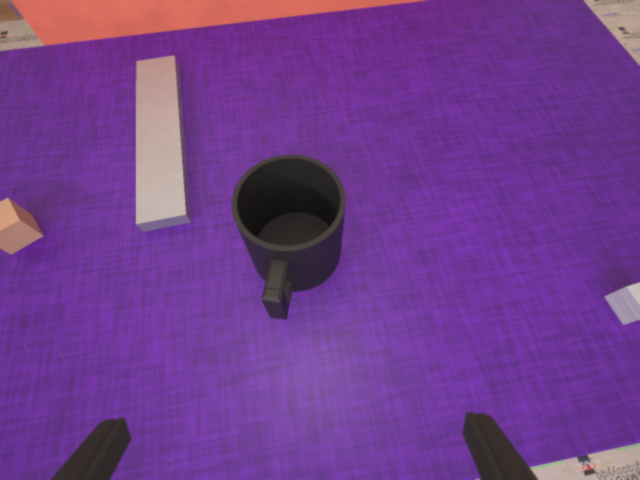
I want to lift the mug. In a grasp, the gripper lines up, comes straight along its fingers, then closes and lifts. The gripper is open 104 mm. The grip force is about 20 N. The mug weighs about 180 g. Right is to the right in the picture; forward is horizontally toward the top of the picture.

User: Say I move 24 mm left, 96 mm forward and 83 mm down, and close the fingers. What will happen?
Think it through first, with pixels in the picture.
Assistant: Open fingertips: (190, 256) and (354, 253)
Their height above the table: 65 mm
Way in: clear.
The fingers overlap it by 7 mm from their tips.
Width at the pads: 11 mm
Once gripped, the pads press on it about 5° from head-on.
Weight: about 180 g
Center of mass: (292, 238)
The pads can hold that.
Answer: It's held firmly, and lifts cleanly.
